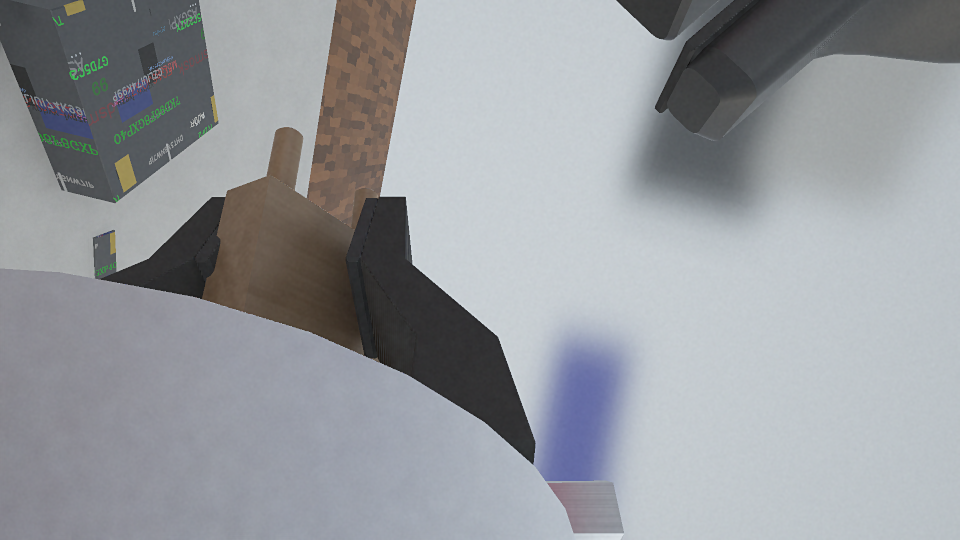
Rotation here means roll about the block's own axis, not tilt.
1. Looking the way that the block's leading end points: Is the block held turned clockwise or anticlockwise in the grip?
Anticlockwise
